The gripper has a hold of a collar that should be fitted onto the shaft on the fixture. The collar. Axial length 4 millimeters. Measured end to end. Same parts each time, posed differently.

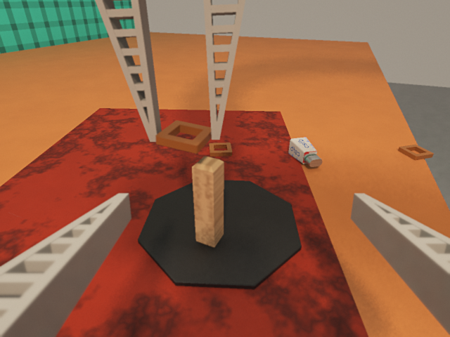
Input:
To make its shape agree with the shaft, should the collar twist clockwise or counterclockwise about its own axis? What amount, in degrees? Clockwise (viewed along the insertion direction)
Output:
Clockwise, 6°
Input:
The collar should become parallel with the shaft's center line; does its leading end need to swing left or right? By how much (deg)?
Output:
Right, 3°
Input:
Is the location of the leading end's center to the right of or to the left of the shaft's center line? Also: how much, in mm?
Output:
Left, 10.8 mm
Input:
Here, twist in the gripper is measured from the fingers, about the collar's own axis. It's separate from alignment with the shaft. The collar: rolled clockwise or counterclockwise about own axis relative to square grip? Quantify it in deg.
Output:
Clockwise, 19°

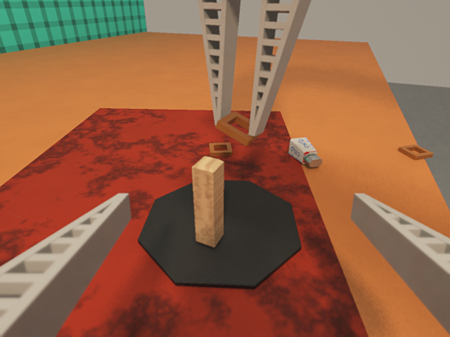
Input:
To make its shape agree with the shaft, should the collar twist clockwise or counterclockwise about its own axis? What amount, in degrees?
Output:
Counterclockwise, 3°
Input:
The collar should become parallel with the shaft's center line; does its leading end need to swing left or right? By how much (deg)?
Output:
Right, 18°
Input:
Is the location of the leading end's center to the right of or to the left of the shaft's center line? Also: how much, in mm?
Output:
Right, 17.1 mm
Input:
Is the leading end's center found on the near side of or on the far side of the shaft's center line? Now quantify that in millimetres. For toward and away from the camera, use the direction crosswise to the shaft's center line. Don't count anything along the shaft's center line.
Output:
Far side, 25.4 mm
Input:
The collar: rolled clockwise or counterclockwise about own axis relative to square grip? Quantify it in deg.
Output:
Counterclockwise, 7°

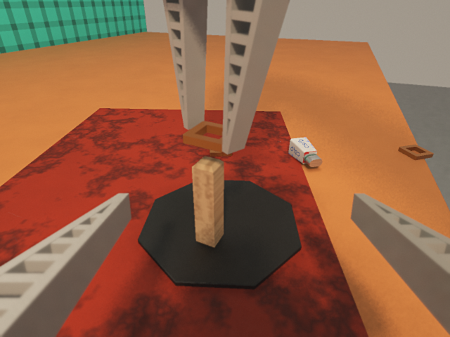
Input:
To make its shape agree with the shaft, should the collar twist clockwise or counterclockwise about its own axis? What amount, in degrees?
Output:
Clockwise, 1°
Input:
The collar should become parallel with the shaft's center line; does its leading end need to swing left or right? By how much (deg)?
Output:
Right, 2°
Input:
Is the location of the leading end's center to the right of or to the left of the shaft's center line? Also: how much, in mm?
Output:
Right, 2.5 mm
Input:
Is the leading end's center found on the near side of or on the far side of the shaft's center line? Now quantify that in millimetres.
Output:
Near side, 1.2 mm
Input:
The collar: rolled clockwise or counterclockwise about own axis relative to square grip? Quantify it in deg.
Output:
Counterclockwise, 27°

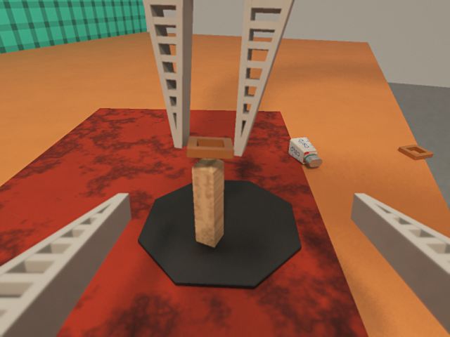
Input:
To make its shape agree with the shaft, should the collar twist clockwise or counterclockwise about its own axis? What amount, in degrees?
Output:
Clockwise, 29°
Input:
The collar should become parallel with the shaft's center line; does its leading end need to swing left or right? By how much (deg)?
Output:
Right, 4°
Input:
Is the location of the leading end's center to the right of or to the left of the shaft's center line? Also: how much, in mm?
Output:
Right, 1.1 mm
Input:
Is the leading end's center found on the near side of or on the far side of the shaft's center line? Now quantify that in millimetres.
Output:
Near side, 5.1 mm
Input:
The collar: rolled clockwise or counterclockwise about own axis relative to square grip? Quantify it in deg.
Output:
Counterclockwise, 17°

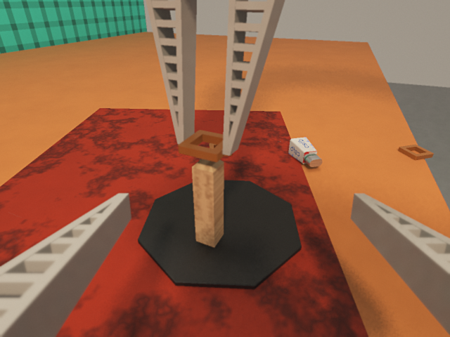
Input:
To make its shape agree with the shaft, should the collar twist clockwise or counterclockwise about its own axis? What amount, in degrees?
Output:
0°
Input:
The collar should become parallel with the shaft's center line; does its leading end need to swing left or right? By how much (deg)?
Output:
0°
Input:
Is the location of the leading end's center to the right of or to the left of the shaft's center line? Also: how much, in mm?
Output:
0.0 mm
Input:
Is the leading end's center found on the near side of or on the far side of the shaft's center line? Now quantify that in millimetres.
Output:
0.0 mm
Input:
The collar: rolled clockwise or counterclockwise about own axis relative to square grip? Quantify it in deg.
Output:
0°

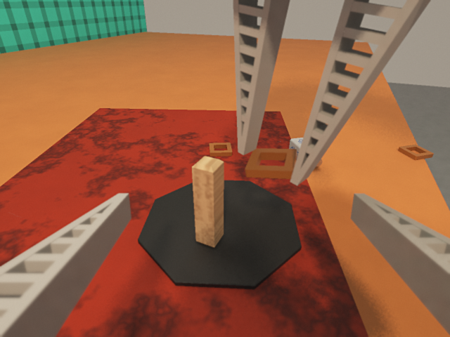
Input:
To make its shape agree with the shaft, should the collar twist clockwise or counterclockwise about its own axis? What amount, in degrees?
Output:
Clockwise, 9°
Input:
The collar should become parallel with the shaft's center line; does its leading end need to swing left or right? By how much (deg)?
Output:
Left, 8°
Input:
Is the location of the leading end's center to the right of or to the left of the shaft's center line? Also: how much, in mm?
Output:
Right, 32.6 mm
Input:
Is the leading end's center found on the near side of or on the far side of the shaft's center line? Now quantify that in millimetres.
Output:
Near side, 8.8 mm
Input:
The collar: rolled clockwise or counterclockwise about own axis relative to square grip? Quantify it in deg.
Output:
Counterclockwise, 27°

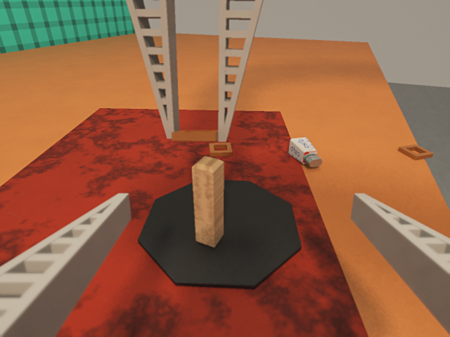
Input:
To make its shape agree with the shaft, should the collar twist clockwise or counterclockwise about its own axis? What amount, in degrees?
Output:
Clockwise, 18°
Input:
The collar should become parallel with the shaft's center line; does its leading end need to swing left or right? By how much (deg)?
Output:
Right, 1°
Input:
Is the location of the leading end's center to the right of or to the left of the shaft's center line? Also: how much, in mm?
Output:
Left, 4.5 mm
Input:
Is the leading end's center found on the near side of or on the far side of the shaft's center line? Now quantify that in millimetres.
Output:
Far side, 2.3 mm
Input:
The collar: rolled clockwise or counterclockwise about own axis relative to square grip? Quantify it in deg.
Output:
Clockwise, 1°

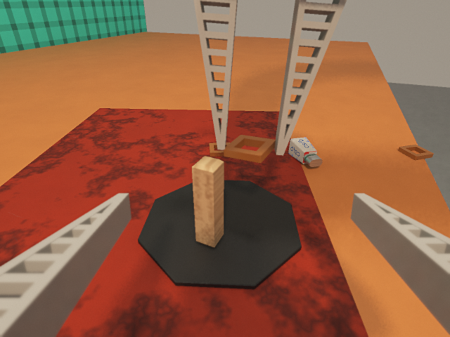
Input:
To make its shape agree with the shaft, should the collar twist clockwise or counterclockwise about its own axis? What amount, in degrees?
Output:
Counterclockwise, 3°
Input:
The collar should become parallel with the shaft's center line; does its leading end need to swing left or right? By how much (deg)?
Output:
Left, 4°
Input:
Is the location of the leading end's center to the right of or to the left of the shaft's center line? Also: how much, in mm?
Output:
Right, 22.6 mm
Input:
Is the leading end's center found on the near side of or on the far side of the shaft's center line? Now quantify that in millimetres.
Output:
Far side, 9.6 mm
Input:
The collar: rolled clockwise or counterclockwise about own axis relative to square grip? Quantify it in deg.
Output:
Clockwise, 25°
